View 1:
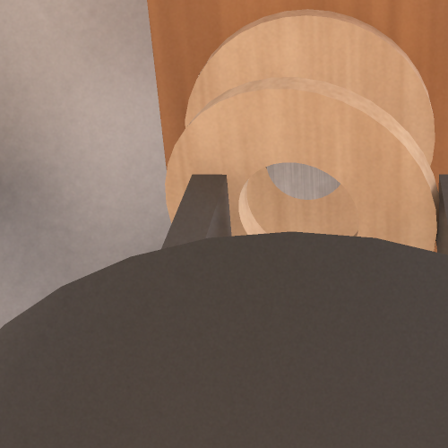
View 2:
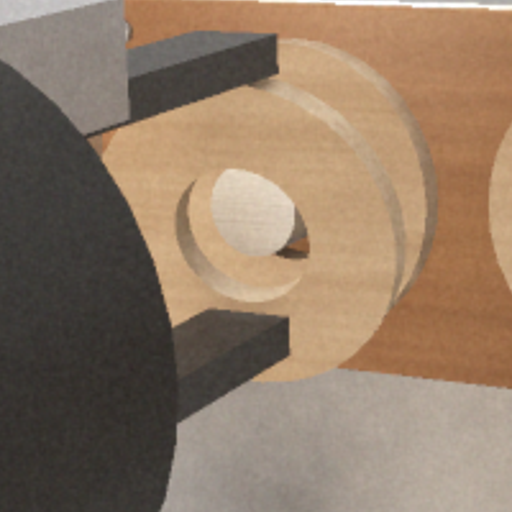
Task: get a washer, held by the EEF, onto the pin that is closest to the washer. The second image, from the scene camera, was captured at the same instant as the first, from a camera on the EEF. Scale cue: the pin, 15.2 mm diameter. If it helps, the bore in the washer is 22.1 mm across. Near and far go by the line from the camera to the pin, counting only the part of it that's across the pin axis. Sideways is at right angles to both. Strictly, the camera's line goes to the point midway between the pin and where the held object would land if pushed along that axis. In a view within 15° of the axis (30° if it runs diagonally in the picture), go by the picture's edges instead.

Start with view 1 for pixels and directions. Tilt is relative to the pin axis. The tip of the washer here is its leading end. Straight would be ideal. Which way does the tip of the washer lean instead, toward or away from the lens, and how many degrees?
Toward the lens, 8°
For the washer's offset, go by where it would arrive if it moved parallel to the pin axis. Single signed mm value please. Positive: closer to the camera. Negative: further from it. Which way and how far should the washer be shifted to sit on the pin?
4.4
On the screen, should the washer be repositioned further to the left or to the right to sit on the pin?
It should be repositioned further to the left.
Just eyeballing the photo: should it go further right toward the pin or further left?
It should go further left.
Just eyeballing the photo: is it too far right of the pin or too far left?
It's too far right.
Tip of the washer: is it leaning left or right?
Right.
